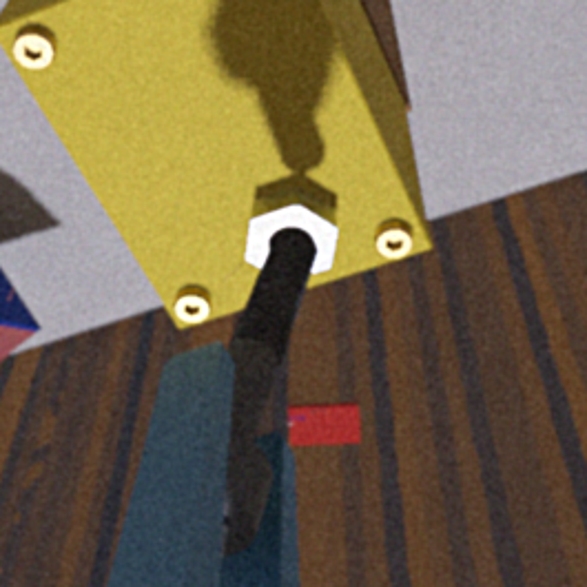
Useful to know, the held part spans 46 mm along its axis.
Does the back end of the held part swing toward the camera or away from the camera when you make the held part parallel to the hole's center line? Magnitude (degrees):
toward, 4 degrees
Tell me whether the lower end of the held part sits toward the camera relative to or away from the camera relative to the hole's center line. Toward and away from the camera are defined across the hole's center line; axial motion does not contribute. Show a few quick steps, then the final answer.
Leading end at (295, 244), hole at (291, 244)
Gap along the axis ≈ 7.8 mm
Pushed straight in, it lands at (296, 212)
Its miss has a component of 31.9 px toward the camera
Scale that way ≈ 4.68 px/mm
Offset = 31.9 / 4.68 = 6.8 mm
Answer: toward
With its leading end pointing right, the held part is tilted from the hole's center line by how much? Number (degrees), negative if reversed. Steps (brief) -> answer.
Leading end at (295, 244)
30 mm back along its center line: (235, 406)
If it were straight, that would be at (294, 403)
The difference has a component of 60.1 px left
At about 7.62 px/mm, that's 60.1 / 7.62 = 7.9 mm
Its back end leans asin(7.9 / 30) = 15° that way, so its leading end points right
Answer: 15
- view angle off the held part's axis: 47 degrees
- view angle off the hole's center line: 41 degrees
